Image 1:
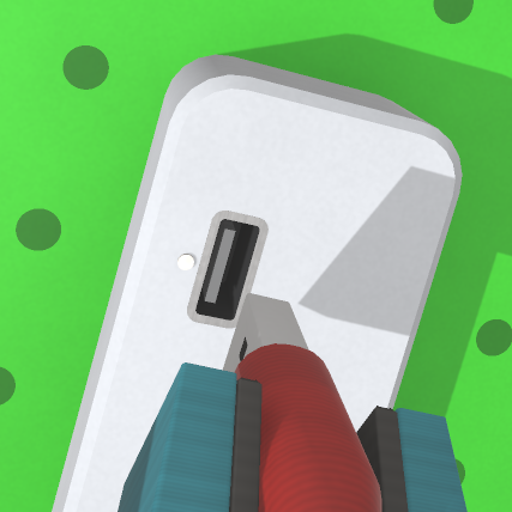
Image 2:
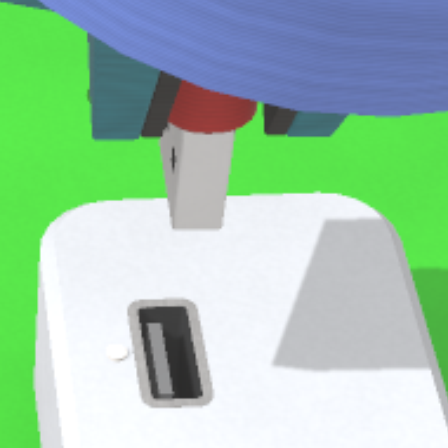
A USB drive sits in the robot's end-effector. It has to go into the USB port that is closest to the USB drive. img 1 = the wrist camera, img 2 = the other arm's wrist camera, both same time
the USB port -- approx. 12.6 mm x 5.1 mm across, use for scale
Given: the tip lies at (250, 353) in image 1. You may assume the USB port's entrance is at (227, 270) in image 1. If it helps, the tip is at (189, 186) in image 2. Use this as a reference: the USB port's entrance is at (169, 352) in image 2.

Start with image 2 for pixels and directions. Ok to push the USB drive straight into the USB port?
Yes. It's lined up and straight, so push it straight in.
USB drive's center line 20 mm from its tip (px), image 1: (283, 478)
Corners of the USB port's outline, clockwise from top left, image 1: (221, 217), (260, 226), (233, 321), (194, 313)
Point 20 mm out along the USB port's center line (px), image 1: (247, 343)
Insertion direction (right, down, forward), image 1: [-0.17, -0.14, 0.98]
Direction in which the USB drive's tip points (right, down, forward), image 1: [-0.17, -0.14, 0.98]
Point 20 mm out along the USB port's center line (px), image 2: (187, 204)
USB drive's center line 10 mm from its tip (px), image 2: (199, 101)
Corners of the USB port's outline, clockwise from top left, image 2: (137, 307), (186, 305), (203, 398), (152, 400)
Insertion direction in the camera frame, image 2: [-0.02, 0.66, 0.75]
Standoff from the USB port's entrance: 22.2 mm
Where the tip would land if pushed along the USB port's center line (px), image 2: (170, 351)
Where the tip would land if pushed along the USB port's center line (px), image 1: (228, 269)
